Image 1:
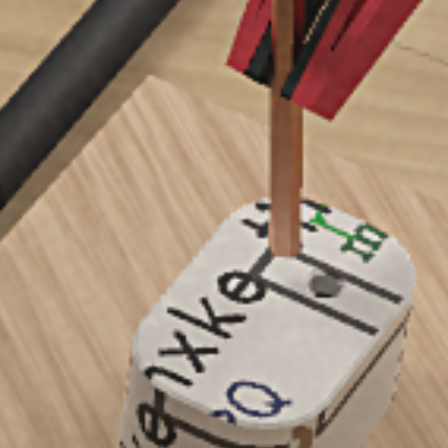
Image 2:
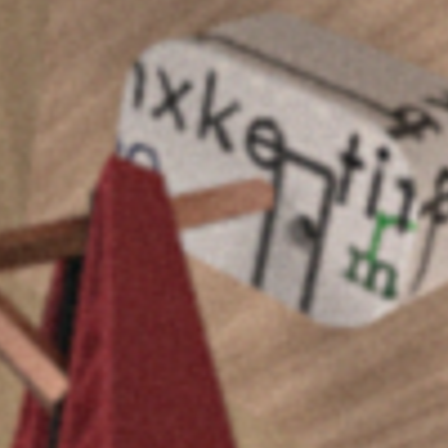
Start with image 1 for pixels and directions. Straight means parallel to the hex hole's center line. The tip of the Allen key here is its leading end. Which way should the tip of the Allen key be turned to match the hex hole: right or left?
Left
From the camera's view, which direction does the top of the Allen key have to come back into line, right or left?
Right
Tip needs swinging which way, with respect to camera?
Away from the camera.
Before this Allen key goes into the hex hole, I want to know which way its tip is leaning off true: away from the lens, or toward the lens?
Toward the lens
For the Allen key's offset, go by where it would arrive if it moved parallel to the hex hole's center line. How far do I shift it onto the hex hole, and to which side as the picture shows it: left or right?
5 mm to the right
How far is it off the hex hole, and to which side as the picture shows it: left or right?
5 mm to the left
